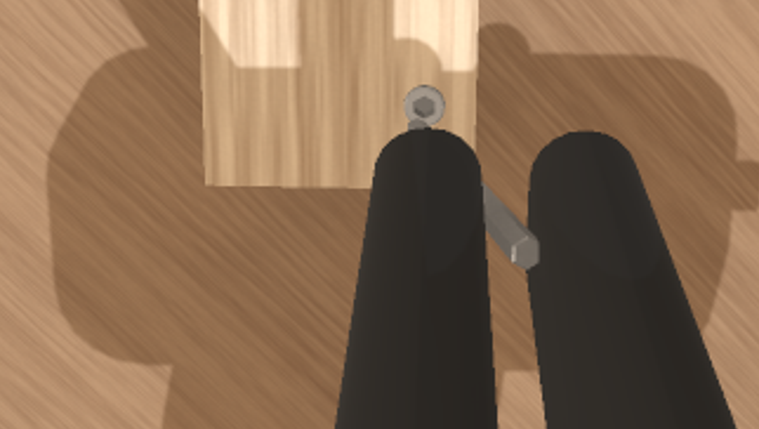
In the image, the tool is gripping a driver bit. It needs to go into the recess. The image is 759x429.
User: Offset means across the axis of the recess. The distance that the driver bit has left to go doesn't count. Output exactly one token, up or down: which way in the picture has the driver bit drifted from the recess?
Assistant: down
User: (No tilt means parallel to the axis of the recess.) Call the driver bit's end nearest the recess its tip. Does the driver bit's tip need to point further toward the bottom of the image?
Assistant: No
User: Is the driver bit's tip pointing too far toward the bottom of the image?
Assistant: Yes
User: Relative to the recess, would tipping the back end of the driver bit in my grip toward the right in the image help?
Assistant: No
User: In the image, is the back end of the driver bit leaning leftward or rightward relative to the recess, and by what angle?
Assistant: Rightward, 10°
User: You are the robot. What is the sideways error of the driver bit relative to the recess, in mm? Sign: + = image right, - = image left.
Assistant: -1.0 mm
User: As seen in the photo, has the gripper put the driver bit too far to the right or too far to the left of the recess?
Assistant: It has put it too far to the left.
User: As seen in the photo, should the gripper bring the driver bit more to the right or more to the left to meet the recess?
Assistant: It should bring it more to the right.
